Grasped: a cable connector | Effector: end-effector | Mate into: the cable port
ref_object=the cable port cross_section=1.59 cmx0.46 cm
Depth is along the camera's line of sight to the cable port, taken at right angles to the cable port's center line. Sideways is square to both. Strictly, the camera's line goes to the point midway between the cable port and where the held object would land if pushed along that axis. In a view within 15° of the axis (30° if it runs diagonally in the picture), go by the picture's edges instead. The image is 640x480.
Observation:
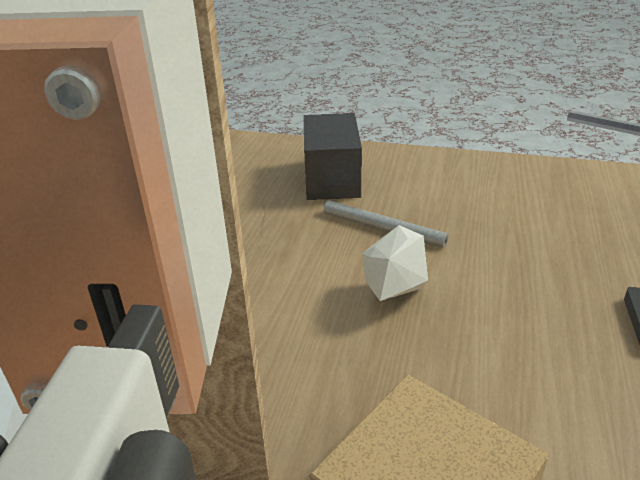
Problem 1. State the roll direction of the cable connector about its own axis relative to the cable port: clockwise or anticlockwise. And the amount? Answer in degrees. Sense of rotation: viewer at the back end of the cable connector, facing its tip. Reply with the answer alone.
0 deg
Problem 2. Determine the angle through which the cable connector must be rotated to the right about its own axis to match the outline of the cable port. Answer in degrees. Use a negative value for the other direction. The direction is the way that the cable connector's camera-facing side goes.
0
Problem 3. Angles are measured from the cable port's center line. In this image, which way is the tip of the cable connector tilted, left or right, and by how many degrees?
Right, 5 degrees
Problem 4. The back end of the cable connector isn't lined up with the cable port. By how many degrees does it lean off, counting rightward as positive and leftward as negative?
-5°
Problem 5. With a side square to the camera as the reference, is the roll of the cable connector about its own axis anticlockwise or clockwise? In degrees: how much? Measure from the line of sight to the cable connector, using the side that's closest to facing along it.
Anticlockwise, 28 deg
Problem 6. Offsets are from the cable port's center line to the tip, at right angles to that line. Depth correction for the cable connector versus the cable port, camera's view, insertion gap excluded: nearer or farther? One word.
farther
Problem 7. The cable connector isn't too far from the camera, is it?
No, it isn't.
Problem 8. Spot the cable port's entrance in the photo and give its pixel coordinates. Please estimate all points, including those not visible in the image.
[113, 323]
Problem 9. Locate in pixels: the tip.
[157, 347]
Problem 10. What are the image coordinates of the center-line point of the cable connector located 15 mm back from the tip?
[112, 439]
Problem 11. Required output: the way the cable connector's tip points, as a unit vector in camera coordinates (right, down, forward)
[0.12, -0.57, 0.81]
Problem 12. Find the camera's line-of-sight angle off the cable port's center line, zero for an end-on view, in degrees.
46 deg
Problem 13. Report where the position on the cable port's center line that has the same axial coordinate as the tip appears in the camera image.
[92, 371]
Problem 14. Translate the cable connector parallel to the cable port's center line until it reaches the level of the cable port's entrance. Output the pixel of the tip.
[173, 299]
